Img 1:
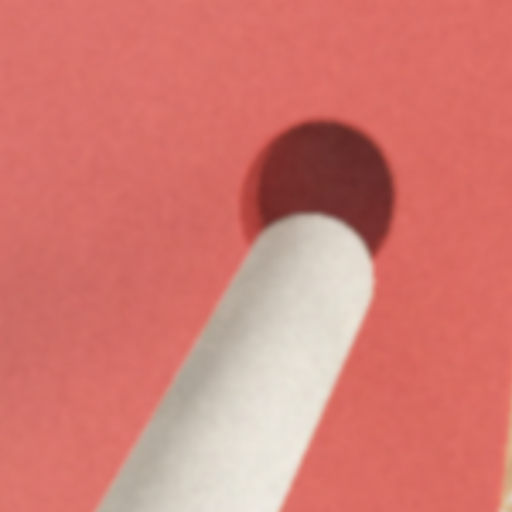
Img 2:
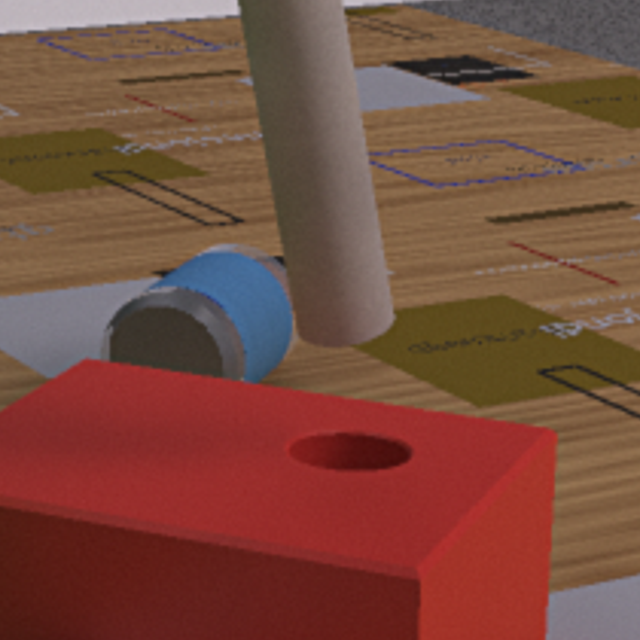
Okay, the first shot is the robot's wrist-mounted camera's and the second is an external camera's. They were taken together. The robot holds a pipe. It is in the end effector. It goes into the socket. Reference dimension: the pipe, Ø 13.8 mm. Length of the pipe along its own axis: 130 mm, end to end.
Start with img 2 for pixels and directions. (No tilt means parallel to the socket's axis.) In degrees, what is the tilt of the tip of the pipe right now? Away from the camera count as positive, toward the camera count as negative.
+11.6°
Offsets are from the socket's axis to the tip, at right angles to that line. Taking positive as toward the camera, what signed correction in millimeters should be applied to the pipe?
-6 mm
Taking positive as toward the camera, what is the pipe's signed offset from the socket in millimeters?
+6 mm
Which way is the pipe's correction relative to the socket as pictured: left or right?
Right
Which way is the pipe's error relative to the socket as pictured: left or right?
Left
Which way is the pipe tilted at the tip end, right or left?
Right
